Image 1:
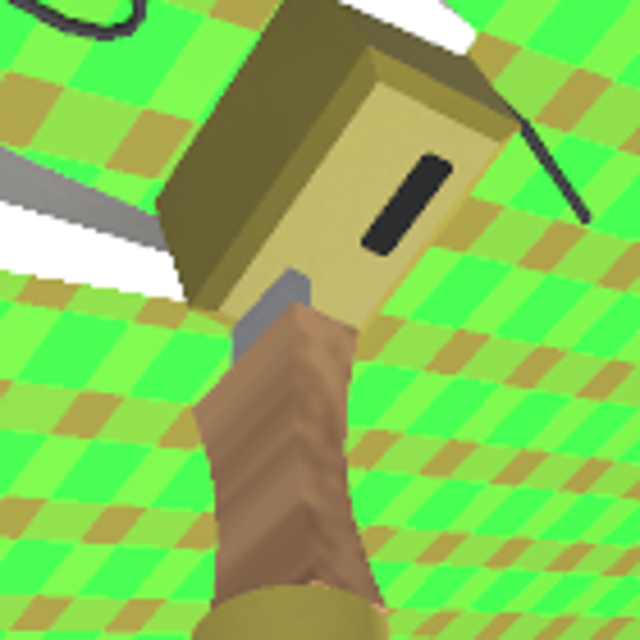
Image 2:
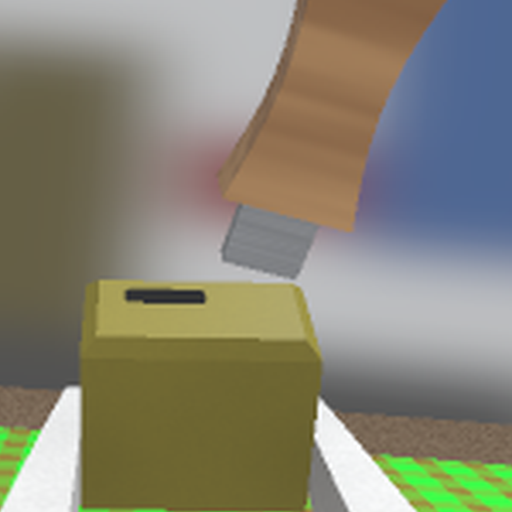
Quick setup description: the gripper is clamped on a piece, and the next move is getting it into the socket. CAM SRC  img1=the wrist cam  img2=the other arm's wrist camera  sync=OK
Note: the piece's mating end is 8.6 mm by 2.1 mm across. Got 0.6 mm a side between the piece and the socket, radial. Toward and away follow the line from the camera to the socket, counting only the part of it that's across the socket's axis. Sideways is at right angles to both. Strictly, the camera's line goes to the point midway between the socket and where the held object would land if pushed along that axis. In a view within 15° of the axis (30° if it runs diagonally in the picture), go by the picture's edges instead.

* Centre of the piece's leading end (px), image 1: (268, 303)
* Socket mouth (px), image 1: (406, 205)
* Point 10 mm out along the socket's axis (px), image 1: (437, 259)
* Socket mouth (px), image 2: (165, 296)
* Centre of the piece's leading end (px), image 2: (257, 266)
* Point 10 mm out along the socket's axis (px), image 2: (167, 222)
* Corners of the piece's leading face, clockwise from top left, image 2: (221, 252), (292, 271), (294, 280), (222, 261)
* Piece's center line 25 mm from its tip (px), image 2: (343, 52)
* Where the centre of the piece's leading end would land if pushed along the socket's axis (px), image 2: (251, 344)
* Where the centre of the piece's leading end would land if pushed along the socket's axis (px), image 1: (246, 247)
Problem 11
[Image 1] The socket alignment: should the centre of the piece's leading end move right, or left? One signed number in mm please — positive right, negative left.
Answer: +13.5
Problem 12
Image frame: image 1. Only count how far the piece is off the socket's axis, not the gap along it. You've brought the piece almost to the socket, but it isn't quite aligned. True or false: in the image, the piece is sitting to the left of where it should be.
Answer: True
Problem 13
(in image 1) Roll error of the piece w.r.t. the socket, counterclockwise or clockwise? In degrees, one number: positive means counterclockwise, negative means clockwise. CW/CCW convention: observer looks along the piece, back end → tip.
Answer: +0.7
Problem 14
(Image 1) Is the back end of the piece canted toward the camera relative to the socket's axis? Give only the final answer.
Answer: No
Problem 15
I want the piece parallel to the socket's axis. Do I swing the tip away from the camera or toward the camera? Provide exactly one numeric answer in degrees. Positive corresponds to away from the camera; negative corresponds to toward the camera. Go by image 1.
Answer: +8.6
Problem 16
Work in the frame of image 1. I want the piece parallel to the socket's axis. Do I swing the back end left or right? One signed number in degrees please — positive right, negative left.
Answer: +13.0
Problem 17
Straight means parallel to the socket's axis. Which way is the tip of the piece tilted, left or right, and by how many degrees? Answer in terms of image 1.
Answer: Right, 13.0 degrees
